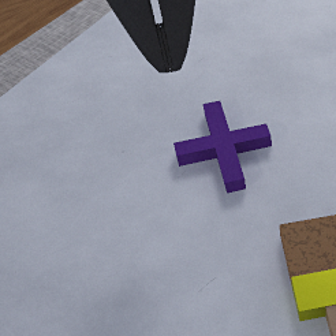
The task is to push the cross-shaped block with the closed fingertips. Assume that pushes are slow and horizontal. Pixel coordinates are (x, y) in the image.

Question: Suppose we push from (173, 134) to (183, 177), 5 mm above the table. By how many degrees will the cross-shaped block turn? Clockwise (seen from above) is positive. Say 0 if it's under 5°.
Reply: -39
